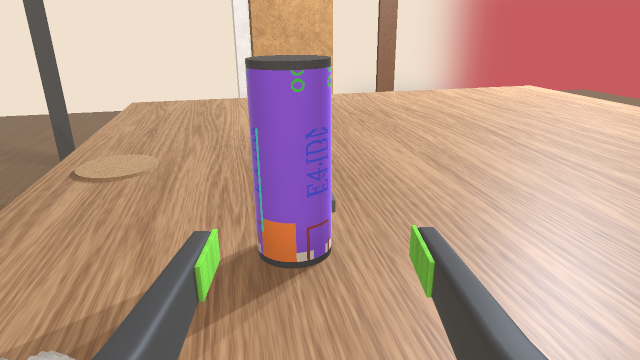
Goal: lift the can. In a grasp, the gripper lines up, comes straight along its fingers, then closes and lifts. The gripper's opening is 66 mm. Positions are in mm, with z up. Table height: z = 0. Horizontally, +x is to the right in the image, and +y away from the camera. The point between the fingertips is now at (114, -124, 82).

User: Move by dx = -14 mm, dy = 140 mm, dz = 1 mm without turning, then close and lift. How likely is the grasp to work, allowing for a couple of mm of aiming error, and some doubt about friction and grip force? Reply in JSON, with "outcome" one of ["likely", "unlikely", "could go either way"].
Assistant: {"outcome": "likely"}
